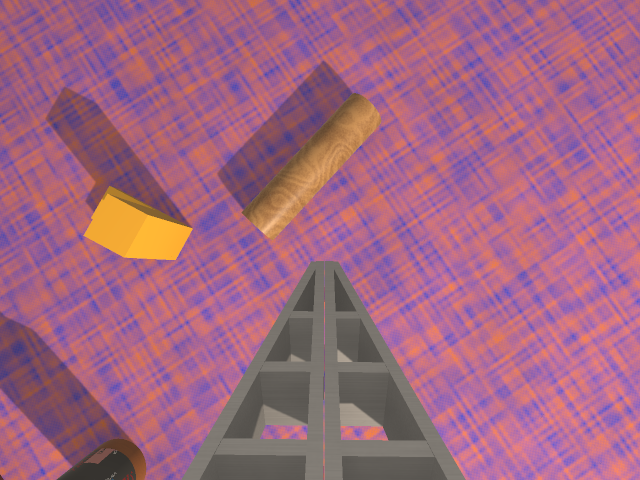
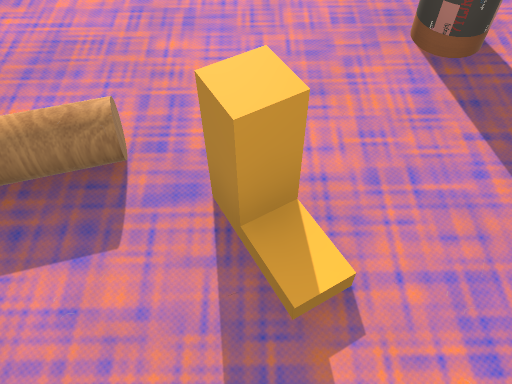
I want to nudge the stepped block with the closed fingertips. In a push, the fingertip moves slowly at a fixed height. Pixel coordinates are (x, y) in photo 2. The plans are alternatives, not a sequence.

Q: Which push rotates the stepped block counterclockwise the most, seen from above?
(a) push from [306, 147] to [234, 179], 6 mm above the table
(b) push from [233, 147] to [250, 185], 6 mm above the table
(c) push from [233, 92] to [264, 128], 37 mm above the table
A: (a)

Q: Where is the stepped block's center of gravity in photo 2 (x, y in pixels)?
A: [260, 172]

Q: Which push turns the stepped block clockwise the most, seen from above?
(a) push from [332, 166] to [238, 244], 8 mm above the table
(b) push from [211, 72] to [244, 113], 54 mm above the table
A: (a)
